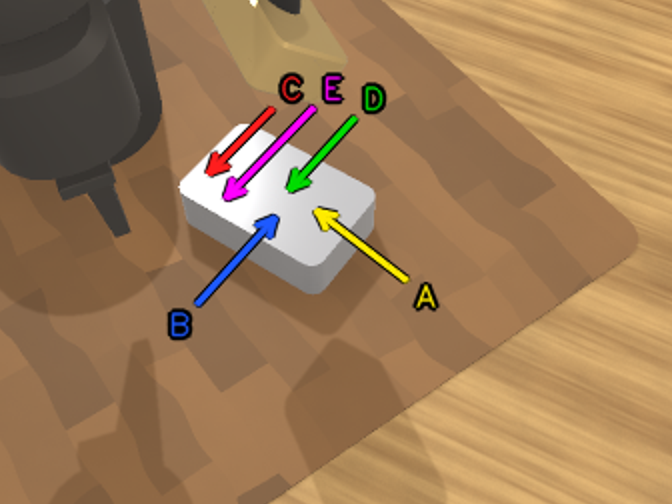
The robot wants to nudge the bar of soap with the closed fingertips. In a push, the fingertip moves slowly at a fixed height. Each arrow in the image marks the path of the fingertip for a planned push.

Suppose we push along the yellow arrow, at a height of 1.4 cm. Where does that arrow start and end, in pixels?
From (405, 279) to (318, 211)

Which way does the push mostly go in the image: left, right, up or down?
left

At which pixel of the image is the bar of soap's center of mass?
(278, 206)

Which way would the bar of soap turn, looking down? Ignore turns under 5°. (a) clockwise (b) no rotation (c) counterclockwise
c
